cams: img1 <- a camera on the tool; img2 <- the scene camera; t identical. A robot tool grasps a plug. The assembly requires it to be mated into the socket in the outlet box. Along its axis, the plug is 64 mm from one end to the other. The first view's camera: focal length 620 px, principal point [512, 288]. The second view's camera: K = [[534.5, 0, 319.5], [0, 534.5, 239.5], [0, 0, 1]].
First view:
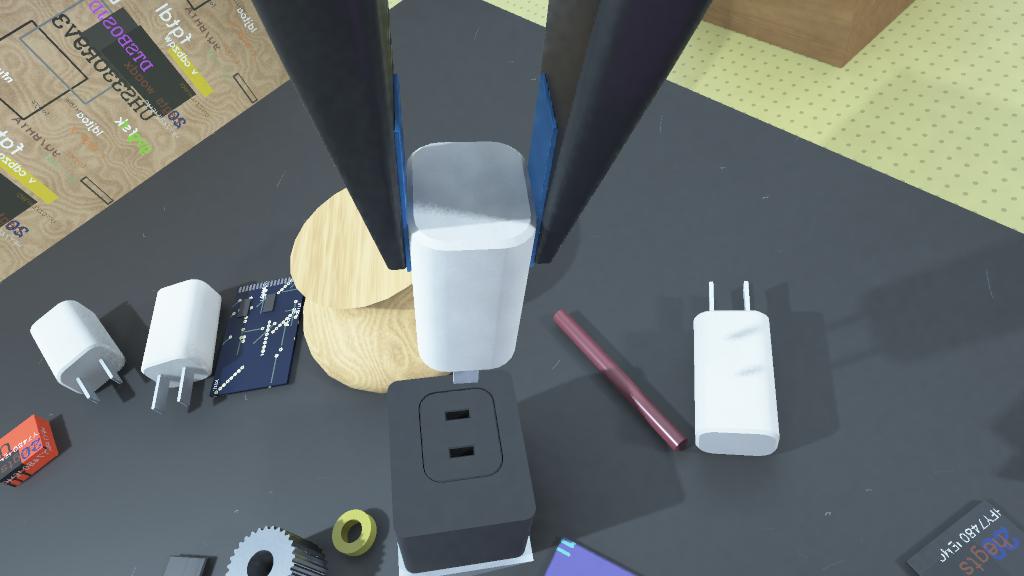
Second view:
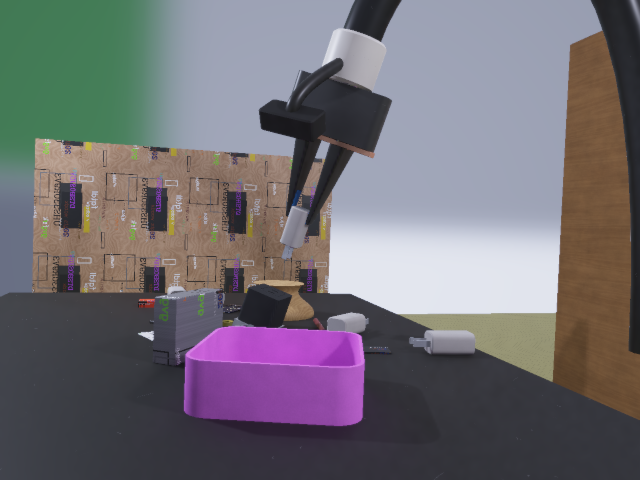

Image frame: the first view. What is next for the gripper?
Tilt the plug's back end 3 degrees away from the camera, pivoting on its tip. Turn it 3 degrees counterclockwise, as seen from its back end. Shift the plug 1 mm left. Then slide it straight in.
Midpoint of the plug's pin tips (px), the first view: [463, 359]
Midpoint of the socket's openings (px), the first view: [459, 432]
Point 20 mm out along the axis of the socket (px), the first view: [459, 402]
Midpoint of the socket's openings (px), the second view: [273, 291]
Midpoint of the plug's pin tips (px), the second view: [285, 258]
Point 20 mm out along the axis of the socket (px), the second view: [278, 276]
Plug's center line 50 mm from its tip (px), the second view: [299, 220]
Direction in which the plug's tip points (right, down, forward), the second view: [-0.33, 0.93, 0.18]
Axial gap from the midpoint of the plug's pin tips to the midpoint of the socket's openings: 44 mm
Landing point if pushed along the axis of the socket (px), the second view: [274, 291]
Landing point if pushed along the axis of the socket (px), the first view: [464, 431]
